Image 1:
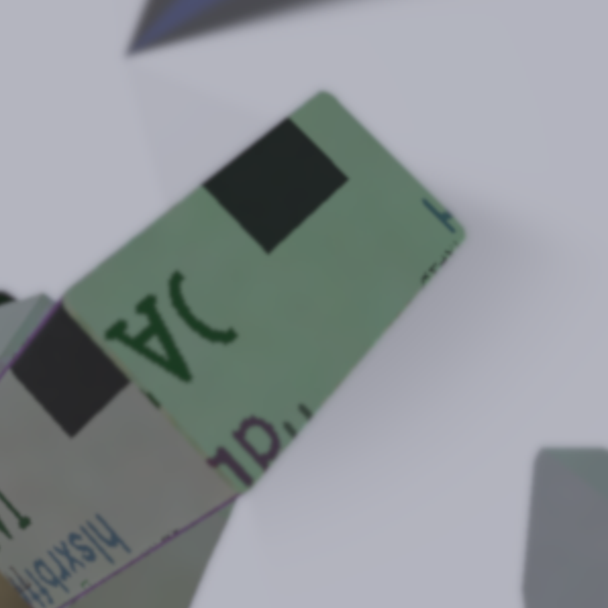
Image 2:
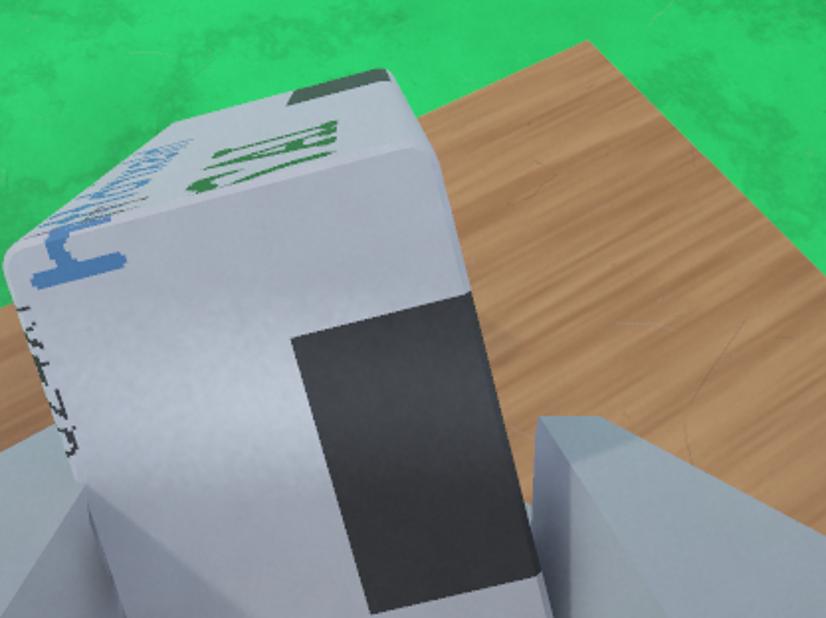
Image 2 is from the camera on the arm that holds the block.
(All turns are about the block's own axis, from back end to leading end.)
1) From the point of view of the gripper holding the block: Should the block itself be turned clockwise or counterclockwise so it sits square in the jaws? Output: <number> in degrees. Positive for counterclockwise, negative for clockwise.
-15
